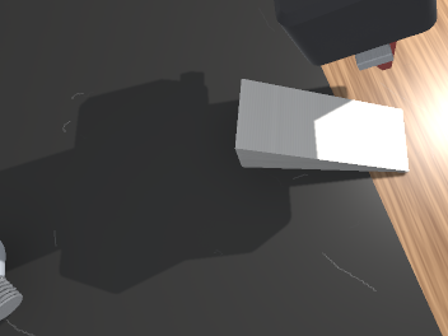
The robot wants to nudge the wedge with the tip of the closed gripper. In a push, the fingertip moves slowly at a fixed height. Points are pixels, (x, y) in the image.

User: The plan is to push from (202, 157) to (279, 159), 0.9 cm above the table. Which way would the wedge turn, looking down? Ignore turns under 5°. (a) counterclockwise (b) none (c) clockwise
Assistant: a
